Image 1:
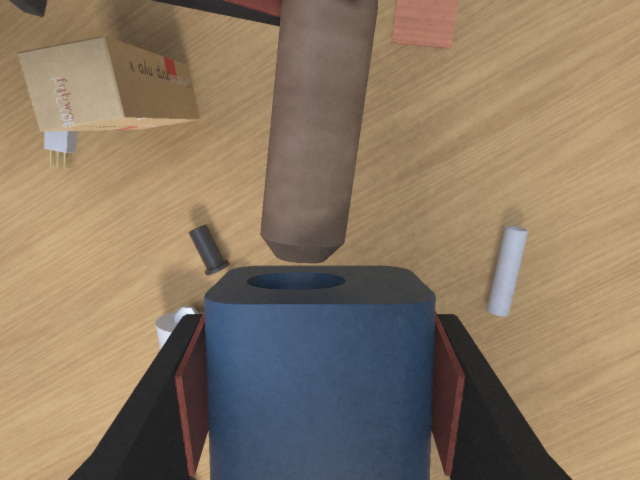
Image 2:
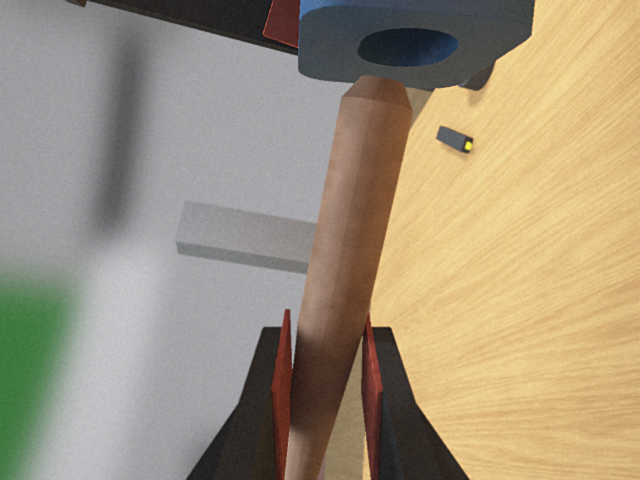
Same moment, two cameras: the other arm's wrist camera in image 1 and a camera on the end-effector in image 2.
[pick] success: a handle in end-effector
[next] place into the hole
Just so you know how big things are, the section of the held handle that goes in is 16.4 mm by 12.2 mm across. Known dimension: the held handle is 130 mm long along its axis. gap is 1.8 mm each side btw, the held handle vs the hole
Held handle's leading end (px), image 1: (300, 257)
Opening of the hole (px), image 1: (296, 280)
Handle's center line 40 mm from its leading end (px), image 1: (326, 35)
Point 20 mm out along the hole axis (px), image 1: (295, 180)
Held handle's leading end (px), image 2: (383, 81)
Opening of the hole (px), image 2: (405, 49)
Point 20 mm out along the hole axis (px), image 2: (396, 170)
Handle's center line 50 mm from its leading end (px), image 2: (326, 349)
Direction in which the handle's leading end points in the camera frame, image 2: [0.19, -0.96, -0.21]
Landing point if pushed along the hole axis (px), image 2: (385, 50)
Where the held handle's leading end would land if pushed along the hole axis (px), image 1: (300, 283)

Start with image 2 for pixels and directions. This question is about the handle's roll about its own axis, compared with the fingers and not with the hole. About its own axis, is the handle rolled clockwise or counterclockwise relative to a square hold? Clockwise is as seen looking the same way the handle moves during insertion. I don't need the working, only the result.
Counterclockwise

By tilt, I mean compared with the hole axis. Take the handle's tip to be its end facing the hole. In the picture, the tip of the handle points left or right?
right

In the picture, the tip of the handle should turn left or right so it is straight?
left

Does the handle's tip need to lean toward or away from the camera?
It needs to lean away from the camera.

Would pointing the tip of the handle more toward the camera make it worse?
Yes

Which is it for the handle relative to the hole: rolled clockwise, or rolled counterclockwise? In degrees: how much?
Counterclockwise, 15°
